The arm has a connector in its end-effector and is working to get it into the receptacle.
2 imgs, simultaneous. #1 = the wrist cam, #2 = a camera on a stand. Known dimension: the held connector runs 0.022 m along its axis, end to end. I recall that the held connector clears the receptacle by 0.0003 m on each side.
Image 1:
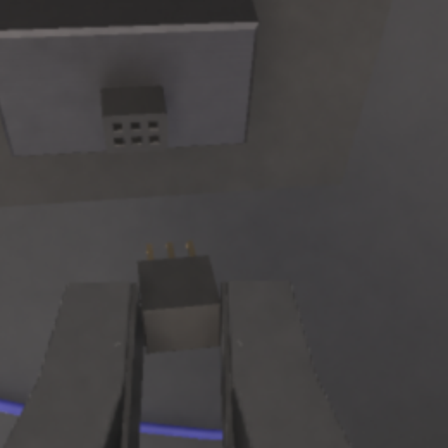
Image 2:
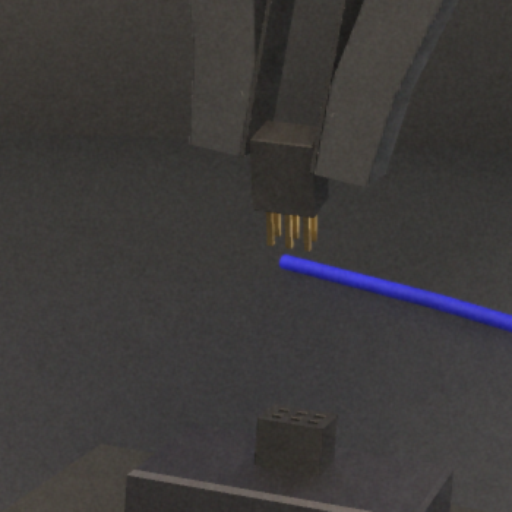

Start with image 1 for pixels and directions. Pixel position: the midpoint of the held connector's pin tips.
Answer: (170, 253)

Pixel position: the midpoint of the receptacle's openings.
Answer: (136, 133)

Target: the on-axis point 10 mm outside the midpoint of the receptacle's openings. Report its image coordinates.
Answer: (140, 168)

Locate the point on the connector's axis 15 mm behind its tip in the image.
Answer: (178, 303)

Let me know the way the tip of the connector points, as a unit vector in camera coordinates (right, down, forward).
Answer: [-0.15, -0.60, 0.78]

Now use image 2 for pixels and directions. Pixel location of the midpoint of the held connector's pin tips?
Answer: (292, 242)

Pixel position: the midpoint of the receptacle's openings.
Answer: (297, 416)

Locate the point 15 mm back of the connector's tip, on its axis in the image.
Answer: (289, 168)

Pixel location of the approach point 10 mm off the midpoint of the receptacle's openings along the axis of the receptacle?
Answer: (302, 362)

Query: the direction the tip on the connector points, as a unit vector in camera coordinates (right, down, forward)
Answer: [-0.01, 0.91, 0.41]

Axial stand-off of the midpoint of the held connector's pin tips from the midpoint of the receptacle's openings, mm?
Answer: 32 mm

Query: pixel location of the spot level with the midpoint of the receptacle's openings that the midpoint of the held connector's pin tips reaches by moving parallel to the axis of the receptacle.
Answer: (279, 412)

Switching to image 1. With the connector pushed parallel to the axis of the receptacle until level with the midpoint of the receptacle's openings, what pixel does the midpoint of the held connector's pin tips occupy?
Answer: (154, 133)

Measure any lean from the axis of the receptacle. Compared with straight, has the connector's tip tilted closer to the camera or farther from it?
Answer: Farther from the camera.

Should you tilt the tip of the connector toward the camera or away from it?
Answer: toward

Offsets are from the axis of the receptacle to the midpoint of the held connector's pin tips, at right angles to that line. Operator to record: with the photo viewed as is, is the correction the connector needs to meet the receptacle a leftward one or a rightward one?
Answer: Leftward

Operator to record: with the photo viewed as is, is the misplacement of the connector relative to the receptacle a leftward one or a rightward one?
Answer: Rightward
